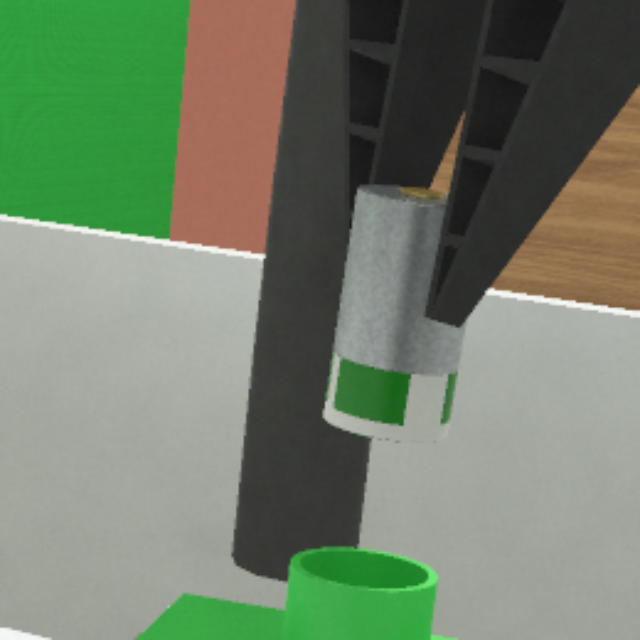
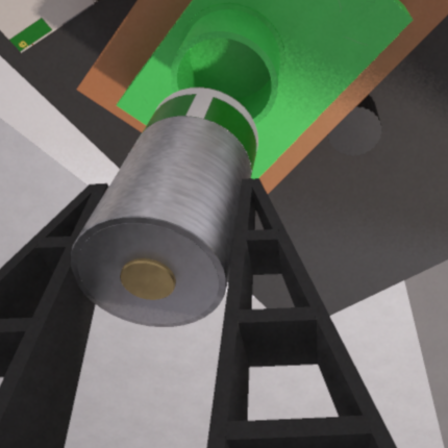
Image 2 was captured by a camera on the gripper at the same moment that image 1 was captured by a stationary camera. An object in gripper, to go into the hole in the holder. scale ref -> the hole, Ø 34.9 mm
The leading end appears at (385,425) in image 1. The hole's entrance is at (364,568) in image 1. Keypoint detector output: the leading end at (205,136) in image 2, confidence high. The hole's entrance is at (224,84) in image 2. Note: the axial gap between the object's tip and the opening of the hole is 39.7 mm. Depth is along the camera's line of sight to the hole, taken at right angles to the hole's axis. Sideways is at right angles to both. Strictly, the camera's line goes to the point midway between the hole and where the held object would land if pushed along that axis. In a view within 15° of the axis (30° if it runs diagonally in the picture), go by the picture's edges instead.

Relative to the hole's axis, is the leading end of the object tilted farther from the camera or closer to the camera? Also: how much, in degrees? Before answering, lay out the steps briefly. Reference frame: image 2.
If it were straight, the object would be seen about 30° from end-on
It's seen about 32° from end-on
Its tail end leans 32 - 30 = 2° farther from the camera, so its leading end points closer to the camera
Final answer: 2° closer
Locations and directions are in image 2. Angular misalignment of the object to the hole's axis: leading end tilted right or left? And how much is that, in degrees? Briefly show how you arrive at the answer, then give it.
Leading end at (205,136)
50 mm back along its center line: (162,243)
If it were straight, that would be at (172,240)
The difference has a component of 9.1 px left
At about 4.48 px/mm, that's 9.1 / 4.48 = 2.0 mm
Its tail end leans asin(2.0 / 50) = 2° that way, so its leading end points right
Final answer: 2° right
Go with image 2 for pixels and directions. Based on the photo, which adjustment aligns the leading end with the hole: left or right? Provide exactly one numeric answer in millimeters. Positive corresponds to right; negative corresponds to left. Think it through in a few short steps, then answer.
Leading end at (205,136), hole at (224,84)
Gap along the axis ≈ 39.7 mm
Pushed straight in, it lands at (221,85)
Its miss has a component of 2.7 px left
Scale that way ≈ 2.76 px/mm
Offset = 2.7 / 2.76 = 1.0 mm
Final answer: 1.0
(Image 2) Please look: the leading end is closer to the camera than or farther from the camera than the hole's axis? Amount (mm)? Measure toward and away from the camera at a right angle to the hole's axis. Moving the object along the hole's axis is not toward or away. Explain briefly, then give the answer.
Image 2: leading end at (205,136), hole at (224,84)
Image 1: leading end at (385,425), hole at (364,568)
Let g be the gap along the axis, d the offset away from image 2's camera, and s the offset to the right in image 2
s ≈ -1.0 mm
In image 2 it looks 17.2 mm out along the axis: 0.41 g + 0.91 d + 0.01 s = 17.2
In image 1 it looks 38.0 mm out along the axis: 0.96 g + 0.05 d + 0.27 s = 38.0
Solving: g = 39.8 mm, d = 1.0 mm
Final answer: 1.0 mm farther
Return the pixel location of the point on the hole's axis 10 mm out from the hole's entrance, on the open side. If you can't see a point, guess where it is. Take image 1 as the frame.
(368,532)
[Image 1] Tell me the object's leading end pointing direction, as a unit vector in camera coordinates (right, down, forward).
[-0.13, 0.96, 0.26]
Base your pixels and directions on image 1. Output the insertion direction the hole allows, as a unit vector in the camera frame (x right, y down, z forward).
[-0.10, 0.97, 0.23]
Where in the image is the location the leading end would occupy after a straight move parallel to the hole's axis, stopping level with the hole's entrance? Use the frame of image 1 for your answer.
(368,570)
